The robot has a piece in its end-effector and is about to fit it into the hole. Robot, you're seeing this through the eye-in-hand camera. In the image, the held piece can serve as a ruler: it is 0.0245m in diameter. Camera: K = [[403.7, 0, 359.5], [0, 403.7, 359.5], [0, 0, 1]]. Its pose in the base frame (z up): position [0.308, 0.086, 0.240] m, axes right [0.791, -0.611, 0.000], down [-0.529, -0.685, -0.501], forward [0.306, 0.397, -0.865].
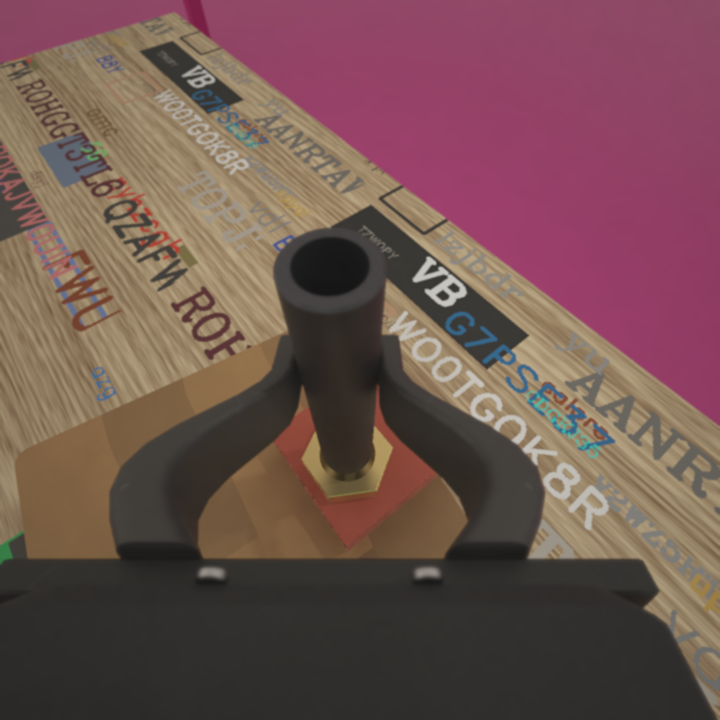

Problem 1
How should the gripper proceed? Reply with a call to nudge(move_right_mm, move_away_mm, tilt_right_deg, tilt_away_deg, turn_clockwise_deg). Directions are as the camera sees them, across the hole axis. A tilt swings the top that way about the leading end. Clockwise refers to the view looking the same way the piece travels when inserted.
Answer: nudge(0.0, 0.3, 0, 0, 0)
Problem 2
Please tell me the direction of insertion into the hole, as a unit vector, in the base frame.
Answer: [0.00, 0.00, -1.00]
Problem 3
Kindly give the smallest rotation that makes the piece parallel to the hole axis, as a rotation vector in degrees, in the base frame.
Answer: [0, 0, 0]
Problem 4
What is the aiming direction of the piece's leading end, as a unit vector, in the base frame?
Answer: [0.00, 0.00, -1.00]
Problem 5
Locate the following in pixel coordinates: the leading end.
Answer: (346, 448)
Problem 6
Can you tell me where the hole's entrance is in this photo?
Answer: (347, 453)
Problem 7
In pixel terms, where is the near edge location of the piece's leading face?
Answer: (349, 473)
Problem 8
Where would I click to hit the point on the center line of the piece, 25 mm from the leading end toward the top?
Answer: (345, 429)
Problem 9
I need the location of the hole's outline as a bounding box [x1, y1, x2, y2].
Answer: [319, 426, 375, 481]
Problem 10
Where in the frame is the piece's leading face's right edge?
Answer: (372, 445)
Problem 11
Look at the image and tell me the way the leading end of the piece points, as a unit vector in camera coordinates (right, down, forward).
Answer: [0.00, 0.50, 0.87]
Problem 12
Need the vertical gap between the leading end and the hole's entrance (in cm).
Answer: 0.88
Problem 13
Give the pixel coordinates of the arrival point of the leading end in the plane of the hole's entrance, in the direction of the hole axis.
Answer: (347, 453)
